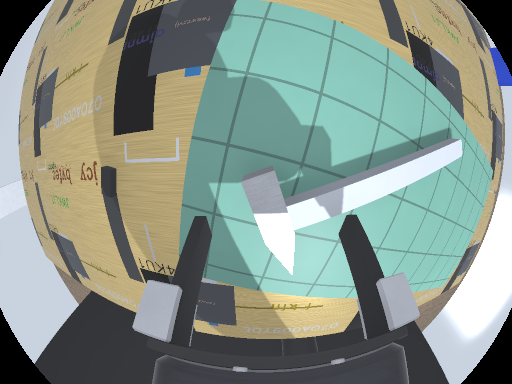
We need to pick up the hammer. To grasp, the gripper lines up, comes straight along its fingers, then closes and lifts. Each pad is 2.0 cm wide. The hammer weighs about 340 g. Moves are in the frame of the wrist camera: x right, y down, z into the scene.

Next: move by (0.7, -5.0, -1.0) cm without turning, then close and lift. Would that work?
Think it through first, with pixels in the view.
Open fingertips: (215, 149) and (356, 152)
Their height above the table: 2.5 cm
Way in: clear.
Between the pads: nothing. They close 0.4 cm to the side of it.
Answer: No.
